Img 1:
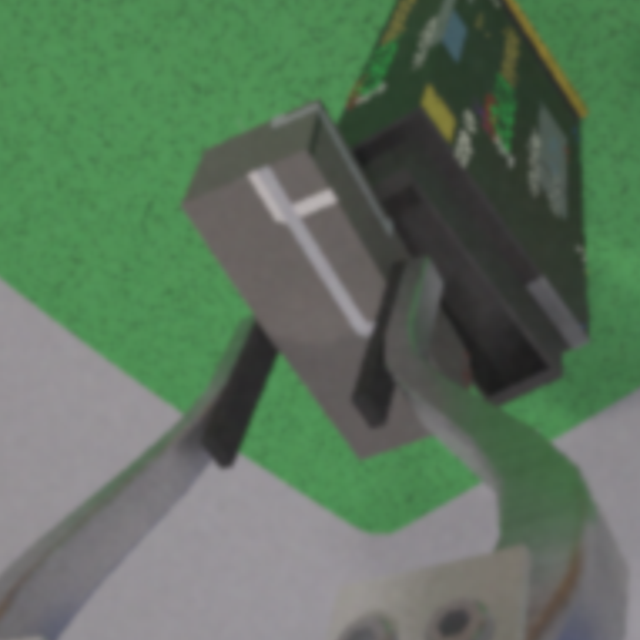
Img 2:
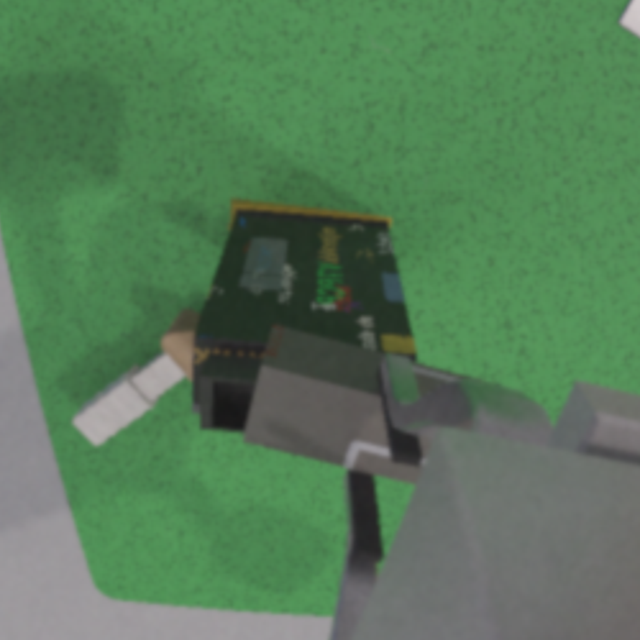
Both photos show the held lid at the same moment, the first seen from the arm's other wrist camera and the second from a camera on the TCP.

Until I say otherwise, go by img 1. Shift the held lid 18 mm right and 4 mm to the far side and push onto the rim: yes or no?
No. Swing the held lid's back end 6° left, pivoting on its leading end. Twist it 9° counterclockwise, as seen from its back end. Then make that move, and slide it straight on.

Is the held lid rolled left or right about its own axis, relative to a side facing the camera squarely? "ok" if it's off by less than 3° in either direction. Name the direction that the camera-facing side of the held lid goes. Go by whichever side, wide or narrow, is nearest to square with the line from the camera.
Left
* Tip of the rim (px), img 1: (451, 298)
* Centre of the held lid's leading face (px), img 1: (342, 258)
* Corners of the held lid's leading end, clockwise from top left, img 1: (204, 148), (320, 96), (469, 355), (364, 393)
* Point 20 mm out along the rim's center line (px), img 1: (439, 378)
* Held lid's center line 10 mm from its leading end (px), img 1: (337, 297)
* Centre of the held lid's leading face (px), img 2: (377, 391)
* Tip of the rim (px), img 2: (300, 412)
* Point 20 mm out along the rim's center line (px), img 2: (297, 465)
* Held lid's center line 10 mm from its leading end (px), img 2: (375, 418)
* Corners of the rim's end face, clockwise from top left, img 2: (200, 376), (405, 393), (395, 445), (199, 429)
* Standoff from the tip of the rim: 3 mm
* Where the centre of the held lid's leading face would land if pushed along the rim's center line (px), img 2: (376, 383)
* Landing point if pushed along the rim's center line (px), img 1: (346, 248)
